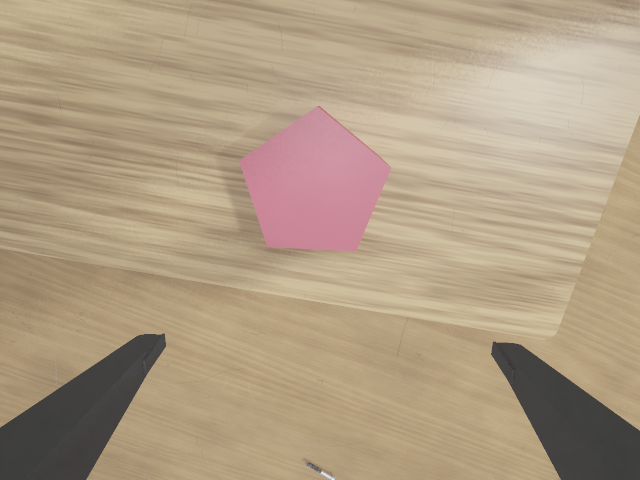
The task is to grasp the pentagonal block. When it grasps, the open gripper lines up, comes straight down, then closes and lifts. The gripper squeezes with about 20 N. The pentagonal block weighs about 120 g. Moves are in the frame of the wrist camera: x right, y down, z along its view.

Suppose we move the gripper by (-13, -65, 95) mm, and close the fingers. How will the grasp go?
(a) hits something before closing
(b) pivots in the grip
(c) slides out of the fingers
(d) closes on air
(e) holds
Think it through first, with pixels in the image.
Open fingertips: (207, 170) and (392, 173)
Their height above the table: 23 mm
Way in: clear.
The fingers overlap it by 17 mm from their tips.
Width at the pads: 68 mm
Once gripped, the pads press on it about 20° from head-on.
Weight: about 120 g
Center of mass: (315, 181), 6 mm horizontally from the middle of where it's gripped
The pads can hold that.
Answer: e

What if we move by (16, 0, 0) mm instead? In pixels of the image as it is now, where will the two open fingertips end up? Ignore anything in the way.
(221, 339) and (548, 347)

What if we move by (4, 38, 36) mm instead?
(210, 417) and (464, 424)

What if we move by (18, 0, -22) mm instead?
(209, 360) and (606, 370)
